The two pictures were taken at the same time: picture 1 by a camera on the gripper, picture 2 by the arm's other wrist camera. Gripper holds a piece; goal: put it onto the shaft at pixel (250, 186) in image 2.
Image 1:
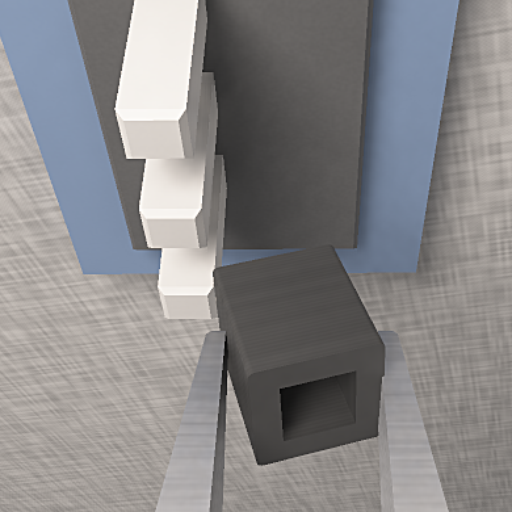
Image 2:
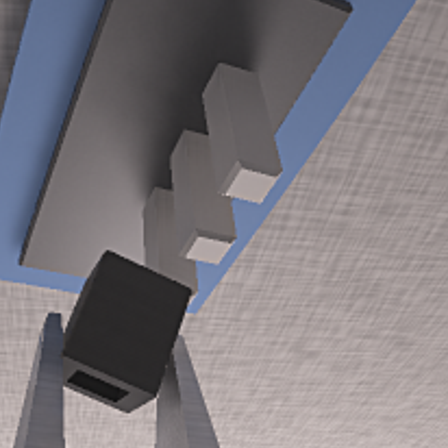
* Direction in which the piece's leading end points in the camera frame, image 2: [0.34, -0.83, 0.44]
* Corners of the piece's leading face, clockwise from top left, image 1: (211, 266), (332, 241), (334, 332), (223, 357)
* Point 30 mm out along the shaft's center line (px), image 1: (170, 501)
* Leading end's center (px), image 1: (276, 301)
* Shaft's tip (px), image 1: (188, 307)
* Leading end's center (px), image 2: (136, 285)
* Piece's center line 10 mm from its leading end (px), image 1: (298, 354)
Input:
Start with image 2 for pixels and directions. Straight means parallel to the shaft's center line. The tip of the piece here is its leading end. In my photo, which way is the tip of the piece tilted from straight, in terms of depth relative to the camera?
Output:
Toward the camera
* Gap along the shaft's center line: 10.8 mm
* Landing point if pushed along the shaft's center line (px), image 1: (277, 234)
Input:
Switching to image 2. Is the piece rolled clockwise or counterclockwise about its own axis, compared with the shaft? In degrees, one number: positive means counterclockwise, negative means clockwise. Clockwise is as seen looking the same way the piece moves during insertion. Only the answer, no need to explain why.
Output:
-1
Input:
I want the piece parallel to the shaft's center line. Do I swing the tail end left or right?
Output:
Right
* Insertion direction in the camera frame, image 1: [0.00, -0.80, 0.60]
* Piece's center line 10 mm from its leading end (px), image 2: (116, 338)
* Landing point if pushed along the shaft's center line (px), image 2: (135, 235)
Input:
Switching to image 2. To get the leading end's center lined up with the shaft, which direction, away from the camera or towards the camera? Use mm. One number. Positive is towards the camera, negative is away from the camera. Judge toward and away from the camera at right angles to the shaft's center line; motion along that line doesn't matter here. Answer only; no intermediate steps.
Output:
9.4
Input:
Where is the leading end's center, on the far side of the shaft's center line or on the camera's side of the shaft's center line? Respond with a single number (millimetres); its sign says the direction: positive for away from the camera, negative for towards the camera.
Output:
9.4
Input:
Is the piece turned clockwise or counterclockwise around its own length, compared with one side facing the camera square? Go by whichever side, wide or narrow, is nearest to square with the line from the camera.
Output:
Clockwise
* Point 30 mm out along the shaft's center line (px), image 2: (278, 347)
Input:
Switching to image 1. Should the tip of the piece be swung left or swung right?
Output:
It should be swung right.
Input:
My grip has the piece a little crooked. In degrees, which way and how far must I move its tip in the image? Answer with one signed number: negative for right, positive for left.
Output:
-15°
